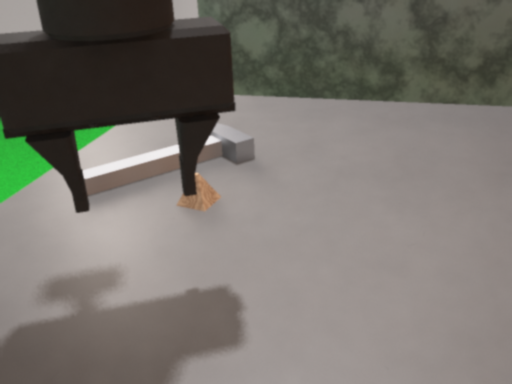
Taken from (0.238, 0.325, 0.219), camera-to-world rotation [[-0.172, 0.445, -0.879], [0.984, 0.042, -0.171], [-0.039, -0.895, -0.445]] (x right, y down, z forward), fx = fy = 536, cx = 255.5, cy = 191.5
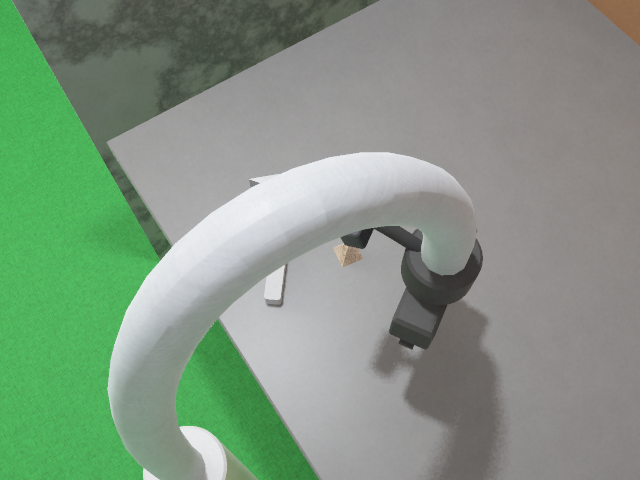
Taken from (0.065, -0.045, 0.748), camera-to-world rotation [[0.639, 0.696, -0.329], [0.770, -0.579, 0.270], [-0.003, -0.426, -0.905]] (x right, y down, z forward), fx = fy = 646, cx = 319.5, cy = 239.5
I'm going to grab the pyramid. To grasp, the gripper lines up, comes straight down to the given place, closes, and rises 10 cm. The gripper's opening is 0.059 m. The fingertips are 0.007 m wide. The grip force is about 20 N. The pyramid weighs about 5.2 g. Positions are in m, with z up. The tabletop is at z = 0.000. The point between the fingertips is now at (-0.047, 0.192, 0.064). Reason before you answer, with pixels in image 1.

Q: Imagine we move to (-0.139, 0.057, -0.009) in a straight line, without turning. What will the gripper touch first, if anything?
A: Path of the gripper's tip: (137, 200) to (42, 219)
Height above the table: 0.064 m to -0.009 m
After 0.158 m, a finger hits the table at (95, 208).
Answer: The table
